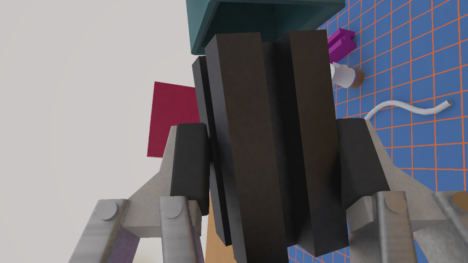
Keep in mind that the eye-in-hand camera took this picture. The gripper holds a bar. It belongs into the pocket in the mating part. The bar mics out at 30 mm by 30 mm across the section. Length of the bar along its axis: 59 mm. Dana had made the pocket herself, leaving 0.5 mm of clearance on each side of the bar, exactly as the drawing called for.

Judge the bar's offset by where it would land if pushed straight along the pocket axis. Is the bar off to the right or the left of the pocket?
It's off to the left.
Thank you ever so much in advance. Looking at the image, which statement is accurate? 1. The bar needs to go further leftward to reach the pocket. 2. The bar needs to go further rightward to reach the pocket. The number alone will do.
2
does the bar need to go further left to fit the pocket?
no
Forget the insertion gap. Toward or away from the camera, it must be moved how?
Away from the camera
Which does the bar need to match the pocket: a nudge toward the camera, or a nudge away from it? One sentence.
It needs a nudge away from the camera.
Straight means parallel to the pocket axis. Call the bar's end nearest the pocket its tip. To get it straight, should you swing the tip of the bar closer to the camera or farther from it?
farther
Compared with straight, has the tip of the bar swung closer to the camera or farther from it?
closer
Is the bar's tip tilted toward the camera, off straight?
Yes.
